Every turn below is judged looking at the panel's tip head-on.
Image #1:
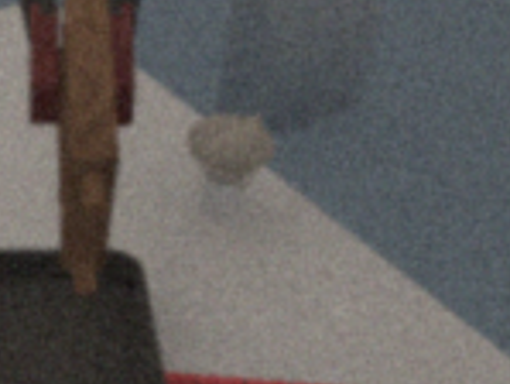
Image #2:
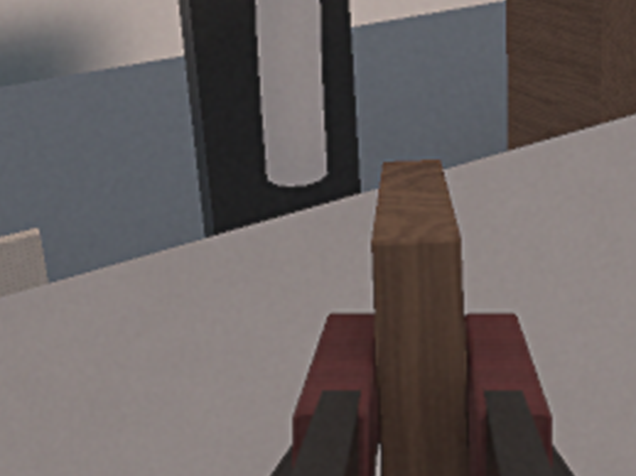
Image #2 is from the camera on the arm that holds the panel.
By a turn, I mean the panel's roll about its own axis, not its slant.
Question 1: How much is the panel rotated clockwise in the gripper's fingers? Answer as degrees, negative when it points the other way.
2.4
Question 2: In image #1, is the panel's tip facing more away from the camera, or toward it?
toward
